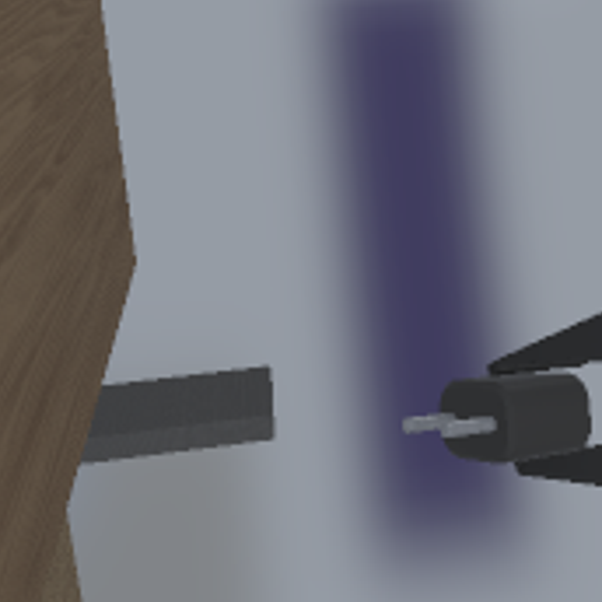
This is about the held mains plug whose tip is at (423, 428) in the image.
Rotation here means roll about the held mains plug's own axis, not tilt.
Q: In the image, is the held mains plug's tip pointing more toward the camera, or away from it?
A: toward

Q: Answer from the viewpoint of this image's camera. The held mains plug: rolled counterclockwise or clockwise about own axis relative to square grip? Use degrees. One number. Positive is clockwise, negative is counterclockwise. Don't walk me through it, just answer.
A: +20

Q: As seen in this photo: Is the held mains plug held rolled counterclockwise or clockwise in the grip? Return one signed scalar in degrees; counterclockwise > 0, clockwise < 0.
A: -20
